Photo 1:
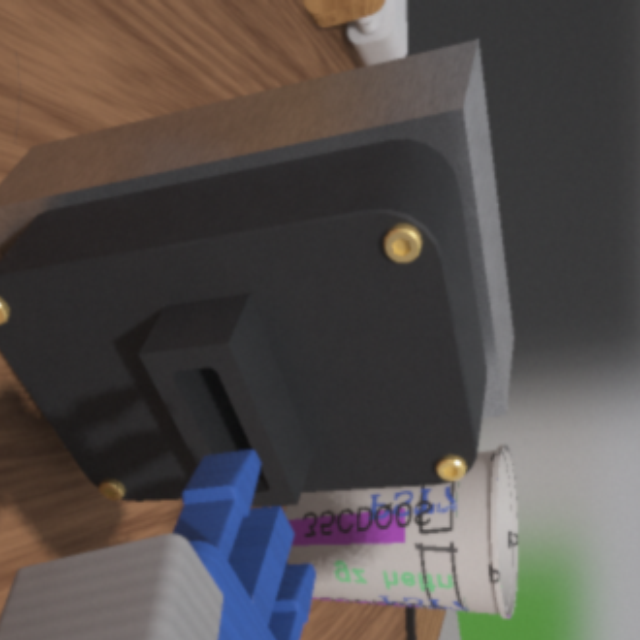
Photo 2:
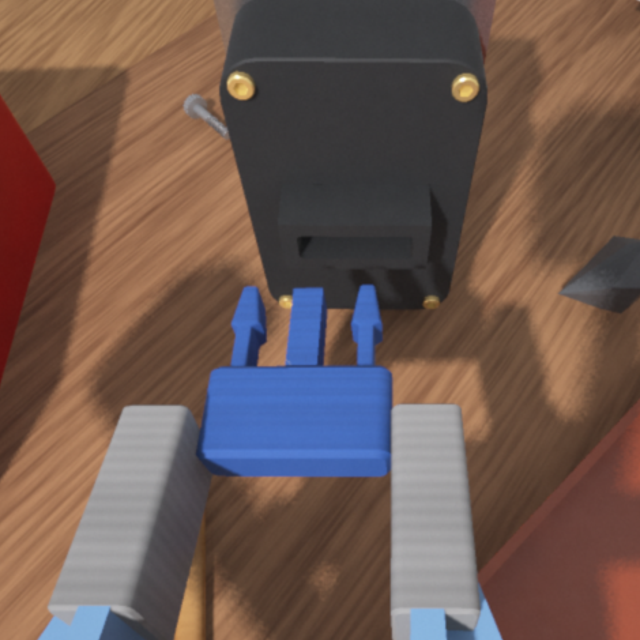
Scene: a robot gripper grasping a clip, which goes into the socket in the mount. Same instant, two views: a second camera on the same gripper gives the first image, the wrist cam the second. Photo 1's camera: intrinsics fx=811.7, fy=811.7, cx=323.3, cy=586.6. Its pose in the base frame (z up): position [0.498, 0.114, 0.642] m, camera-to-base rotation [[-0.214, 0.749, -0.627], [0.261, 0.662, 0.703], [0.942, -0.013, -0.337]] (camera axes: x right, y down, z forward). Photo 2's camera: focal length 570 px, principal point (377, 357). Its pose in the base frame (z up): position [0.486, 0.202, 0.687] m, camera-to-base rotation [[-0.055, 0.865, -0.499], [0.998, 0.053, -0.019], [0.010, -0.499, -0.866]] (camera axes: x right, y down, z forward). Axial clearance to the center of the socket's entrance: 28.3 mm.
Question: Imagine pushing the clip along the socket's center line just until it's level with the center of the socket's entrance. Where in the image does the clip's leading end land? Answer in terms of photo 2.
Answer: (318, 194)
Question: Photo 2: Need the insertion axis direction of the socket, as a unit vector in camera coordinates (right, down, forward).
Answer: [0.00, -0.87, 0.50]
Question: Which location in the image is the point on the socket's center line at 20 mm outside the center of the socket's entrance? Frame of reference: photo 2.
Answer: (354, 314)
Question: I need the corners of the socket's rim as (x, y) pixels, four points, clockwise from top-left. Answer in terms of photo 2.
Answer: (296, 236), (414, 237), (411, 259), (299, 258)
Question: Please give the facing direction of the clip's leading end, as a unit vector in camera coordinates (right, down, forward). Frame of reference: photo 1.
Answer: [0.19, -0.77, 0.60]
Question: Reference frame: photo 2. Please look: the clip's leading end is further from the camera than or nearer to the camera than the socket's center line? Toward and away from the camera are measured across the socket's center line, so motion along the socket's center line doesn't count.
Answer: nearer
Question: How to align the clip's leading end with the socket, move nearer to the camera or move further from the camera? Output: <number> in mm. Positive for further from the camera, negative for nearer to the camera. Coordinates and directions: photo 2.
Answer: 17.1
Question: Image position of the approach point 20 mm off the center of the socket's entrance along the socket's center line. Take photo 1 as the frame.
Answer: (190, 519)
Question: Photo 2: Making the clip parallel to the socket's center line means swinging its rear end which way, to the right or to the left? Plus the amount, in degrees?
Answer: 1 deg right
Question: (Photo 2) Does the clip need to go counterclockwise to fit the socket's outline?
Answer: No
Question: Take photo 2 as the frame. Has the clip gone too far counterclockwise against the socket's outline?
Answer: Yes
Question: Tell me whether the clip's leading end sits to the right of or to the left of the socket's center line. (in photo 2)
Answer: left
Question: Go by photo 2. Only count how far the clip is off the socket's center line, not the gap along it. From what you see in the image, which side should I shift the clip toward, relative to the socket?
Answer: The right
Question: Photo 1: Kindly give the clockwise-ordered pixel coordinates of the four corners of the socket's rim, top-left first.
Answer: (169, 371), (215, 366), (271, 491), (231, 493)
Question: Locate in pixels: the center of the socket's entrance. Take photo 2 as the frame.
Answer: (355, 248)
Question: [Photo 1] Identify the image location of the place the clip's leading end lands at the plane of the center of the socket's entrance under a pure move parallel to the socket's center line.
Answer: (305, 390)
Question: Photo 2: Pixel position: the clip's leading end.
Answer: (311, 298)
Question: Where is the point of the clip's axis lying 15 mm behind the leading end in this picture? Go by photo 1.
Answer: (236, 603)
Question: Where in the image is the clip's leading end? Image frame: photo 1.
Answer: (263, 519)
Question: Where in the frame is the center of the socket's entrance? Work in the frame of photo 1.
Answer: (224, 435)
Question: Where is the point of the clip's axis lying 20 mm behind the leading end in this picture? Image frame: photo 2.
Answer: (303, 388)
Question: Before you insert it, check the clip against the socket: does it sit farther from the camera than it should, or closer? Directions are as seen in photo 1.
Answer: Closer
